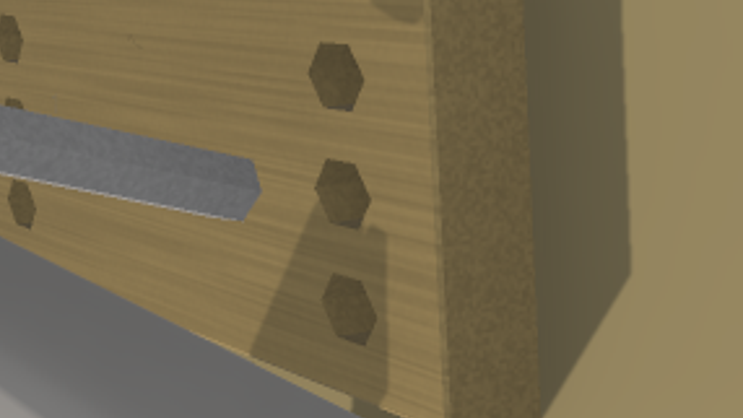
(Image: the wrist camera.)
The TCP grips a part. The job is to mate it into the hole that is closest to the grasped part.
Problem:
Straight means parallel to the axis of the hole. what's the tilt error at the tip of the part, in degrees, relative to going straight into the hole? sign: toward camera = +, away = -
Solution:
-11°

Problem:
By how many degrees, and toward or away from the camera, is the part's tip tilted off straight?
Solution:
11 degrees, away from the camera.

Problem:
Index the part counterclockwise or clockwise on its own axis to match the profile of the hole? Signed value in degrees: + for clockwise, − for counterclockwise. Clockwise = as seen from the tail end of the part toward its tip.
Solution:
+5

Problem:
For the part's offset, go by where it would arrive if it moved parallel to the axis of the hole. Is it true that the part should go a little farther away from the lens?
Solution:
No

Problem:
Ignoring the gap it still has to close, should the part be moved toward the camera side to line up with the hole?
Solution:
Yes

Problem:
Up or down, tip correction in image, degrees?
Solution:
Up 17°

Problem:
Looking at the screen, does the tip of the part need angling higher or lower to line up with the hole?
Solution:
Higher

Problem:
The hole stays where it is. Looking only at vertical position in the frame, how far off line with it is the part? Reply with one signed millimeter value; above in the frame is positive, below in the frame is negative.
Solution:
+2.0 mm
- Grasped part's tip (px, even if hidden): (237, 189)
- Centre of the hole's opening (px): (342, 193)
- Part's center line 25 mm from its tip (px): (29, 146)
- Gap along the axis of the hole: 9.8 mm
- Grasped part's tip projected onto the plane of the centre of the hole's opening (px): (324, 176)
